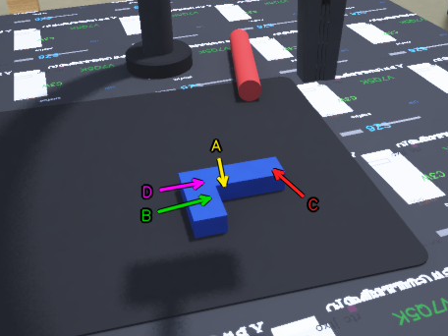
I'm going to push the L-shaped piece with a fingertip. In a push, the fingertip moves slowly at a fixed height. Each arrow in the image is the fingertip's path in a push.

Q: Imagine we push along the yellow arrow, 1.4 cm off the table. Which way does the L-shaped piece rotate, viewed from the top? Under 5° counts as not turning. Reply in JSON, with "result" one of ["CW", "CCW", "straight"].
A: {"result": "straight"}
